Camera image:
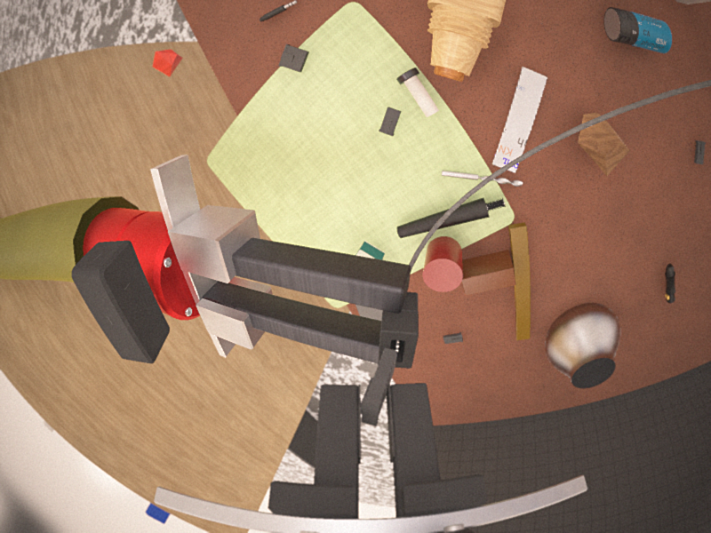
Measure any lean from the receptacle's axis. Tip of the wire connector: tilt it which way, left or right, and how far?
11° to the left

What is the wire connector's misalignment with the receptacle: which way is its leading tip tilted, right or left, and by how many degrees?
Right, 11 degrees

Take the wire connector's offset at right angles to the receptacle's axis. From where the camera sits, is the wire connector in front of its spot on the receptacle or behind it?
behind

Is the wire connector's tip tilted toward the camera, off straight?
No.

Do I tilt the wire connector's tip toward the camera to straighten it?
Yes.

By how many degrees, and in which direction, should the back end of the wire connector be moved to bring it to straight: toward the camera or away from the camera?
4°, away from the camera

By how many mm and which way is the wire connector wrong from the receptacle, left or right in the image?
3 mm left

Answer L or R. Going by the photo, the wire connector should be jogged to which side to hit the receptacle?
R
